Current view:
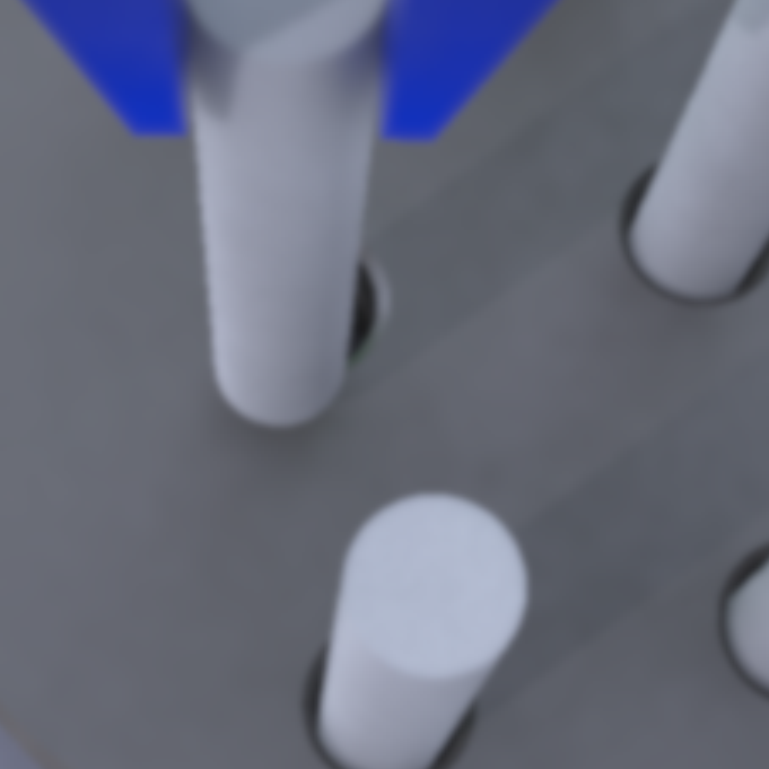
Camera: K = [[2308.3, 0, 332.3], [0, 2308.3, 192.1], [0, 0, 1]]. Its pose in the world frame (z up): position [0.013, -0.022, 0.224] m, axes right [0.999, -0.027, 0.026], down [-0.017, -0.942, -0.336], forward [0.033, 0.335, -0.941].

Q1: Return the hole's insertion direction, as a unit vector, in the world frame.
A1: [0.00, 0.00, -1.00]
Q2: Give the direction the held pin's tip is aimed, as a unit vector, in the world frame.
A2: [0.00, 0.00, -1.00]
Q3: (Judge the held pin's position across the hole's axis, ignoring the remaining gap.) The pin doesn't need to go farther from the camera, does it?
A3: Yes, it does.
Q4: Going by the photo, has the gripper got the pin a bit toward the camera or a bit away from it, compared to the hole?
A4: A bit toward the camera, 8.2 mm.
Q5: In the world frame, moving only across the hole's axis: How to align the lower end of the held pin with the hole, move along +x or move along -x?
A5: +x
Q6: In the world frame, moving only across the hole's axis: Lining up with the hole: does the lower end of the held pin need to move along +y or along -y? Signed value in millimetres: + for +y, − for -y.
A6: 8.0
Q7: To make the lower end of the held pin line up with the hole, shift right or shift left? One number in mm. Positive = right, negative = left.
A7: 2.4
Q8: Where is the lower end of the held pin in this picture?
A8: [280, 362]
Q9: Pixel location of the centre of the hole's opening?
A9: [307, 300]
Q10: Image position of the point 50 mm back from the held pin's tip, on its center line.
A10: [283, 184]
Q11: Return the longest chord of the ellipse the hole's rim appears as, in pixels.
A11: 142 px
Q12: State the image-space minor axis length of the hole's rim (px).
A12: 135 px
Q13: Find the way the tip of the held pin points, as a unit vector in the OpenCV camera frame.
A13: [-0.03, 0.34, 0.94]
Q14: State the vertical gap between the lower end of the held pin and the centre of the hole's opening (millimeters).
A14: 6.2 mm
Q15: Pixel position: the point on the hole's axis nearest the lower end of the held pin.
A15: [308, 281]
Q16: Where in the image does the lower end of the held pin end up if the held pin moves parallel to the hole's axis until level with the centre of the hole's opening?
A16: [280, 379]
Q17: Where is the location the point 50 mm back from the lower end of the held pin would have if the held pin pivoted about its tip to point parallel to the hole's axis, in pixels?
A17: [283, 183]
